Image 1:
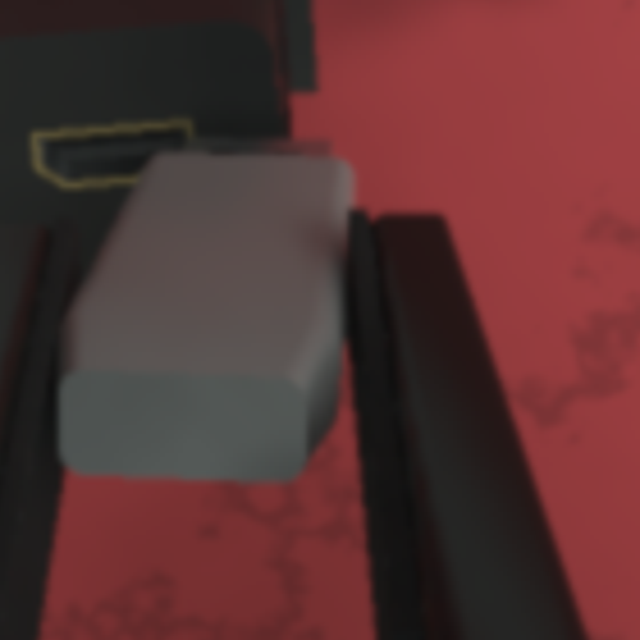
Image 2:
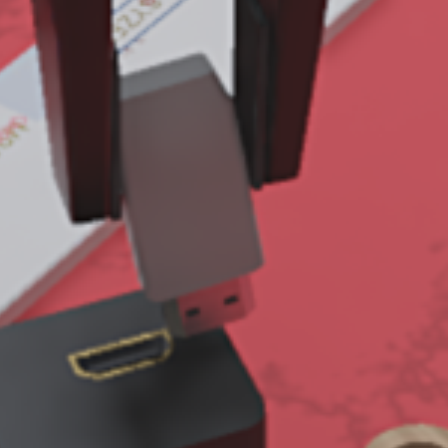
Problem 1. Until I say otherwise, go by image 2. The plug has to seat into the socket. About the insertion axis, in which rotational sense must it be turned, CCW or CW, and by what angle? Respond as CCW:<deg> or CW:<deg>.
CCW:4
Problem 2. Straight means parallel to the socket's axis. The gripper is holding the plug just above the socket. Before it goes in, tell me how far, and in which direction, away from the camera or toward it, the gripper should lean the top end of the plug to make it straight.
8 degrees, toward the camera
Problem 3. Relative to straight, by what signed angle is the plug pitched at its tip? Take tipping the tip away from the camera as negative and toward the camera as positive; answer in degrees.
+8°
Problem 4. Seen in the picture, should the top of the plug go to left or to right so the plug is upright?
right
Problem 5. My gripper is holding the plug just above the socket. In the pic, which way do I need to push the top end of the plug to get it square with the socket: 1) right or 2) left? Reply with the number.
1
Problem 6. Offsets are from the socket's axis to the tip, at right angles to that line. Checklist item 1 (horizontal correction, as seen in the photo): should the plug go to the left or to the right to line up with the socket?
Left
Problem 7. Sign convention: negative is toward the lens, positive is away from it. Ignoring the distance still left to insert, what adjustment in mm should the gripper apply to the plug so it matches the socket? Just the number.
-4.1
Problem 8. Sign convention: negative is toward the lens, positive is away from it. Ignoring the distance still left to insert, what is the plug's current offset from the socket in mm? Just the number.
4.1
